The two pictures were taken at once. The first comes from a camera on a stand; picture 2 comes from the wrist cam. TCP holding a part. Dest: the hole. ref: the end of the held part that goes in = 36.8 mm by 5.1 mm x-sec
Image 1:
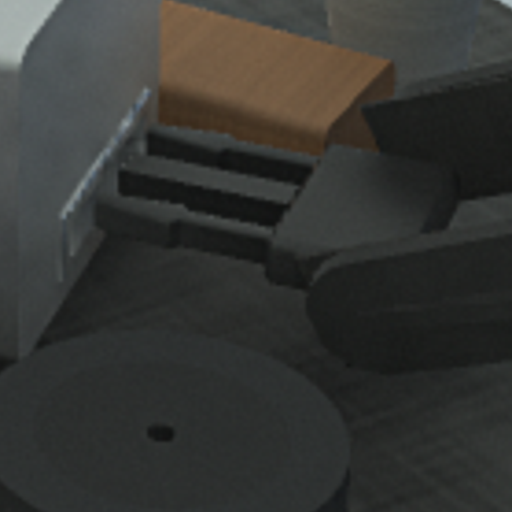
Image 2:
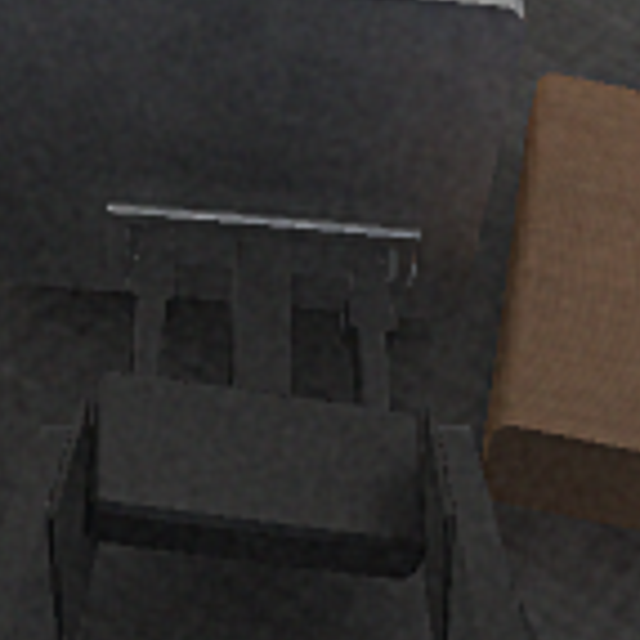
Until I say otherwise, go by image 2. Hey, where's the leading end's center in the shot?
[262, 253]

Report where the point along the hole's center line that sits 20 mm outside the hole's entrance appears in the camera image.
[253, 358]

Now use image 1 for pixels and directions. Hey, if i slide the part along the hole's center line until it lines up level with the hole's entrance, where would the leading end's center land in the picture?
[109, 171]

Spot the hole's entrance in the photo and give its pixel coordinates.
[108, 183]

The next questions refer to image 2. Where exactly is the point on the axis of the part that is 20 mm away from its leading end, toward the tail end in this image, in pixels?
[259, 361]

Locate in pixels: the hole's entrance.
[261, 253]

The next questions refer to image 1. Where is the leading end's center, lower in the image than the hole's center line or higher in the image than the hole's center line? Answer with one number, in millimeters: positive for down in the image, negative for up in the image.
-1.9

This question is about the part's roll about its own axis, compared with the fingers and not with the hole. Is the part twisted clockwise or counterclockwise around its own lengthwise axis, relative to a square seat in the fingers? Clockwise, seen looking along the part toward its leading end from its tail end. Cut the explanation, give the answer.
Clockwise

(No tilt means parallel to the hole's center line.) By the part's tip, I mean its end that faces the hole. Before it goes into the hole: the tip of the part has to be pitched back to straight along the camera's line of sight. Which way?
Away from the lens

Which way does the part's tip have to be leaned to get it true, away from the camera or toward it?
Away

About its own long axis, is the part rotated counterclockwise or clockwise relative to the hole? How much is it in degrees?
7 degrees clockwise

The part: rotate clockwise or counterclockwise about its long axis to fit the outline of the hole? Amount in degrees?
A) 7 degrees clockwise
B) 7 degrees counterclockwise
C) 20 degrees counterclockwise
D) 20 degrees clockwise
B

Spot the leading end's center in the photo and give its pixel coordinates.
[123, 174]

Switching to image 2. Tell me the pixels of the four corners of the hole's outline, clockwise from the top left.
[125, 223], [400, 248], [394, 282], [124, 258]

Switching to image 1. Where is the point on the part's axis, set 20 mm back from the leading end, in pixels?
[246, 200]

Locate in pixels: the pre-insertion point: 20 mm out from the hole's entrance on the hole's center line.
[230, 210]

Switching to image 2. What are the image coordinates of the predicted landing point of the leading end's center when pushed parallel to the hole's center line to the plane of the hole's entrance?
[262, 241]

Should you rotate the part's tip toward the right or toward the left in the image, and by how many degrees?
Toward the right, 2°
